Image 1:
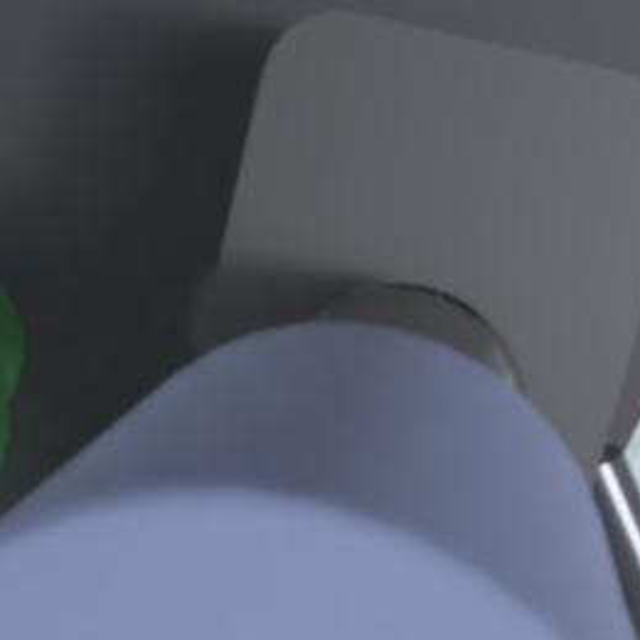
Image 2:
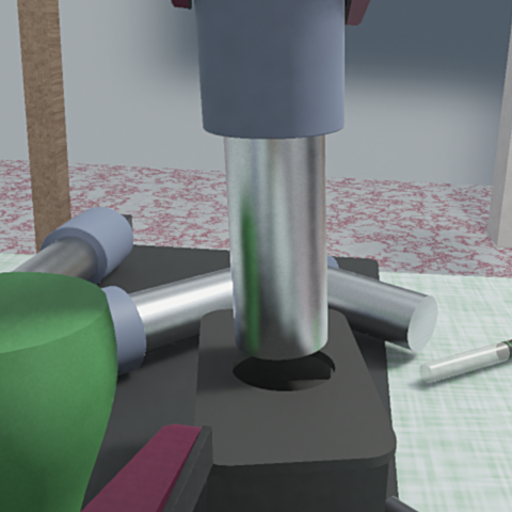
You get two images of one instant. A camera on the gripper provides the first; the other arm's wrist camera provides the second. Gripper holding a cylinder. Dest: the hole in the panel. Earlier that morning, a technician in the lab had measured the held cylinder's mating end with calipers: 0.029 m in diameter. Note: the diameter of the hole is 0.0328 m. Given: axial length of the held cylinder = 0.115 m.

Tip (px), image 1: [394, 405]
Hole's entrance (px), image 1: [396, 409]
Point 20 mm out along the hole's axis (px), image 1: [396, 444]
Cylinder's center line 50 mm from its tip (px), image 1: [357, 520]
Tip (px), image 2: [281, 338]
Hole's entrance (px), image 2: [283, 365]
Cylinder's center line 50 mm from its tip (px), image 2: [276, 183]
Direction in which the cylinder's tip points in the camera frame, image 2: [0.00, 0.95, 0.32]
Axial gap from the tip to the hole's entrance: 8.7 mm
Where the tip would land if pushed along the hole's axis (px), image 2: [280, 362]
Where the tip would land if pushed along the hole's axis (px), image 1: [394, 392]
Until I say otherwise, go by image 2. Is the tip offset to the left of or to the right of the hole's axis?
Left
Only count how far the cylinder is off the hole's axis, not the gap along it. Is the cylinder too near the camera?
No
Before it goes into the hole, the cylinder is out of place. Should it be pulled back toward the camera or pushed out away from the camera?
Pulled back
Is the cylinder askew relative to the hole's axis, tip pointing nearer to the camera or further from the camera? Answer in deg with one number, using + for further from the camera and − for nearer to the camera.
1
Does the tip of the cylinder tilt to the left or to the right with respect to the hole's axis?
Right
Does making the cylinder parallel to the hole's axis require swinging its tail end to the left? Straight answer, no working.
No
